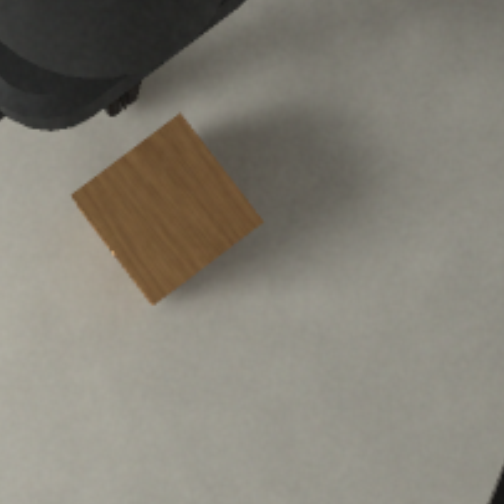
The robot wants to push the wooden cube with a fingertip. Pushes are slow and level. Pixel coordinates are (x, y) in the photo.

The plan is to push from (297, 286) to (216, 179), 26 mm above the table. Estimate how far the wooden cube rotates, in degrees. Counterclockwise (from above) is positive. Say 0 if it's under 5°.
37
